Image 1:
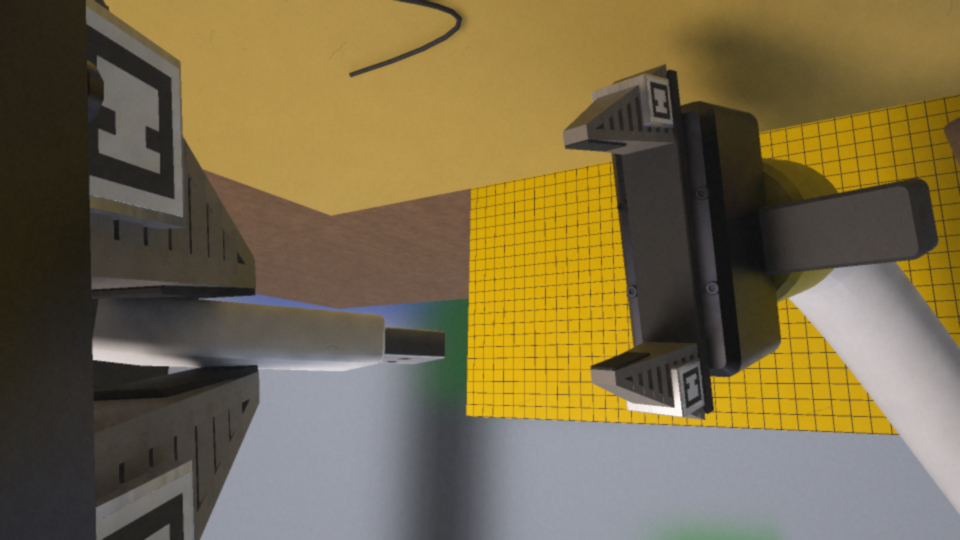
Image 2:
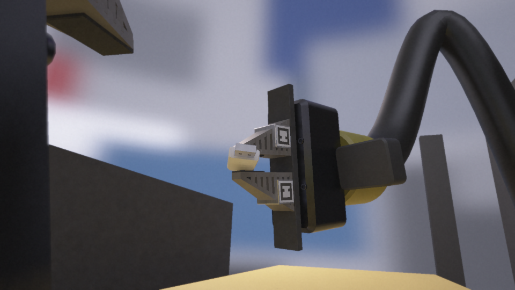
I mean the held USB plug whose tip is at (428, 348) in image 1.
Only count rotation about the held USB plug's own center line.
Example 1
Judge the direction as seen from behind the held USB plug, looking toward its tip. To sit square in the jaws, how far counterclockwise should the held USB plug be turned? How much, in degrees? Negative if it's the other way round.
-9
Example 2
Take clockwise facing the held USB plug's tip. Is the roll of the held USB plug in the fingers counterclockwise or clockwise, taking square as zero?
clockwise
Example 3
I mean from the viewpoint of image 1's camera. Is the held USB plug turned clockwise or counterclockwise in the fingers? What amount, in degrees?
counterclockwise, 9°
